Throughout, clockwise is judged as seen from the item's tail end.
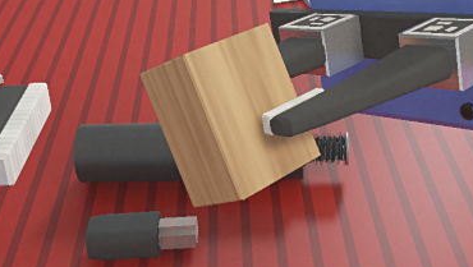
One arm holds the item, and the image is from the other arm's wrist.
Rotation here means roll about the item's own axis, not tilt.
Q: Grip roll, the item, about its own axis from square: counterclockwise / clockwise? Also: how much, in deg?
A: clockwise, 18°

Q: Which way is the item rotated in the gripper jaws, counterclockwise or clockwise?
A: clockwise
